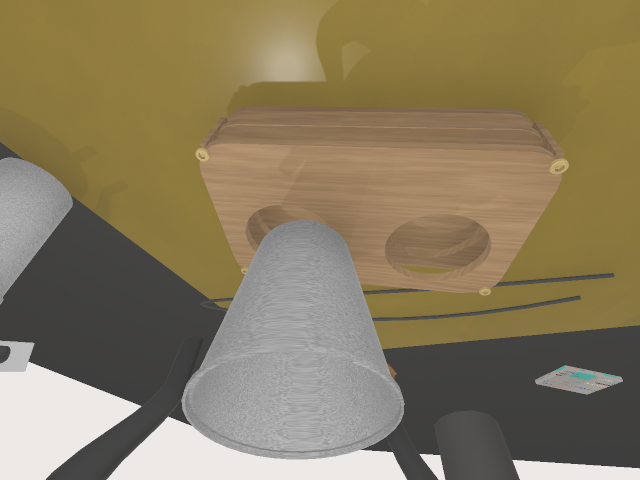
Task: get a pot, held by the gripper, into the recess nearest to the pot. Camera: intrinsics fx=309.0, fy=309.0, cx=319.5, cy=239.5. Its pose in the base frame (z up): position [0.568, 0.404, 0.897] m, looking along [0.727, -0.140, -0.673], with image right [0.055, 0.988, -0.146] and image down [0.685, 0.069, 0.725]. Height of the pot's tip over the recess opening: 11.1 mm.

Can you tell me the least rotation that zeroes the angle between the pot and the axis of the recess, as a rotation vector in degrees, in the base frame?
[9, 11, 0]

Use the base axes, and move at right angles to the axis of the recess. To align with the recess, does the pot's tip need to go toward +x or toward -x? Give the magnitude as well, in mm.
-x, 2 mm

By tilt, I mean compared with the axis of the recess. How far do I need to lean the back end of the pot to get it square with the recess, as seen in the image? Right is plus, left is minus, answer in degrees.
-6°

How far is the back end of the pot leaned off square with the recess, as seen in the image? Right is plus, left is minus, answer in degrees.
6°

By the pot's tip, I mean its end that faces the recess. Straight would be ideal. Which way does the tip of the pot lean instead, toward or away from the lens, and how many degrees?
Away from the lens, 13°

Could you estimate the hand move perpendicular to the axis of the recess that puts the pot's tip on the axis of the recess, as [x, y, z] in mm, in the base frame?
[-1.8, -9.4, 0.0]

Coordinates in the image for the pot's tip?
[304, 258]

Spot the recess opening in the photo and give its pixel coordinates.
[291, 240]

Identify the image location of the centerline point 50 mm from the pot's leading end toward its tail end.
[299, 333]

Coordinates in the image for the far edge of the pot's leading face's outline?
[296, 290]

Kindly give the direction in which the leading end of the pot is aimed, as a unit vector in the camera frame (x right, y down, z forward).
[0.00, -0.58, 0.81]

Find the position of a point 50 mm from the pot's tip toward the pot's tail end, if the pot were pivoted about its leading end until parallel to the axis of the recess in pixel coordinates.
[283, 345]

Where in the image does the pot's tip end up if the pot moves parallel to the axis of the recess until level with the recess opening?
[307, 244]
